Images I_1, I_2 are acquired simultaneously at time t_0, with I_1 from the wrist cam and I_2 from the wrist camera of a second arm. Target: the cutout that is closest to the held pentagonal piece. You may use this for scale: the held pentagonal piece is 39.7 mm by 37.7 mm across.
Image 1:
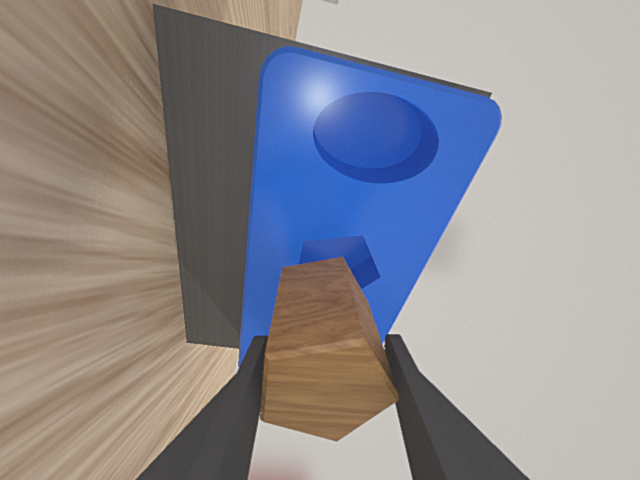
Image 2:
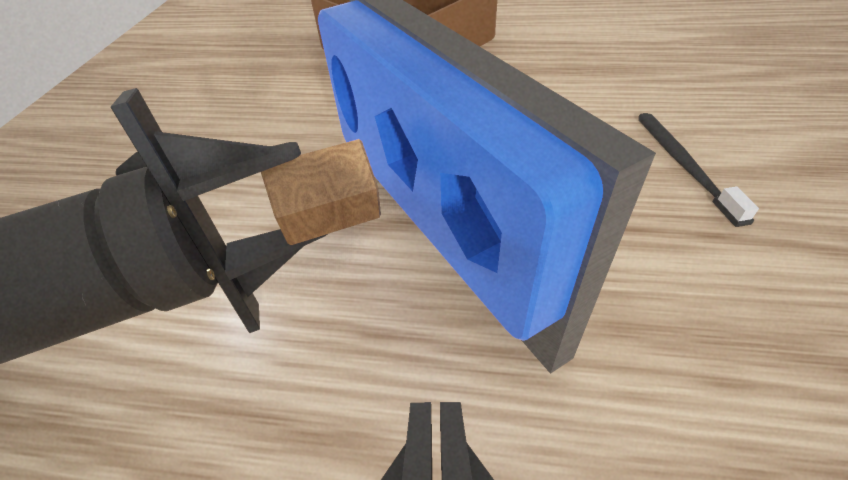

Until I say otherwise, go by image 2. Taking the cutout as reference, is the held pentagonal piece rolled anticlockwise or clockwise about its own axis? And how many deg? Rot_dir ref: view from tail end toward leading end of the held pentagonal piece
anticlockwise, 4°

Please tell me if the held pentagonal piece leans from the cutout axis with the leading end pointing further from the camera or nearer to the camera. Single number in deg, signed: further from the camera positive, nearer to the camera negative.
-8

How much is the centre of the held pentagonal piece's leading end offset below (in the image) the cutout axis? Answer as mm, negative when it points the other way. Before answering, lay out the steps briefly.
Leading end at (369, 175), cutout at (396, 148)
Gap along the axis ≈ 16.7 mm
Pushed straight in, it lands at (399, 163)
Its miss has a component of 14.7 px toward the bottom of the picture
Scale that way ≈ 2.08 px/mm
Offset = 14.7 / 2.08 = 7.1 mm
Answer: 7.1

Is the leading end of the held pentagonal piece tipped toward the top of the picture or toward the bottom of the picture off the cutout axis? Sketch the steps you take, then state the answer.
Leading end at (369, 175)
30 mm back along its center line: (308, 193)
If it were straight, that would be at (311, 199)
The difference has a component of 6.9 px toward the top of the picture
At about 2.18 px/mm, that's 6.9 / 2.18 = 3.2 mm
Its tail end leans asin(3.2 / 30) = 6° that way, so its leading end points toward the bottom of the picture
Answer: down

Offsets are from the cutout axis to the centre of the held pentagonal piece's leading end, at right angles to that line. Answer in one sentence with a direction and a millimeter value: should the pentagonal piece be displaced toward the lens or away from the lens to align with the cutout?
It should be displaced 3.8 mm toward the lens.

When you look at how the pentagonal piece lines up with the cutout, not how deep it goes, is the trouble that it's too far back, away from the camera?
Yes
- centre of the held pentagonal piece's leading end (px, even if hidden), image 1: (319, 295)
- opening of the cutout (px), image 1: (336, 270)
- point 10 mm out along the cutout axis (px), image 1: (337, 284)
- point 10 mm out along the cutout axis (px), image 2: (378, 156)
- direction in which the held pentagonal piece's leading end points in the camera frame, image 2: [0.93, -0.31, 0.20]
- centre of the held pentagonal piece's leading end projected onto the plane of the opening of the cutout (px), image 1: (319, 270)

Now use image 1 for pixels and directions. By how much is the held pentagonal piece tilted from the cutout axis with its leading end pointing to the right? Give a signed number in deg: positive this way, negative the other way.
-2

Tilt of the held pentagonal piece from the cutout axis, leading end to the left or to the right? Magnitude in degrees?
left, 2°
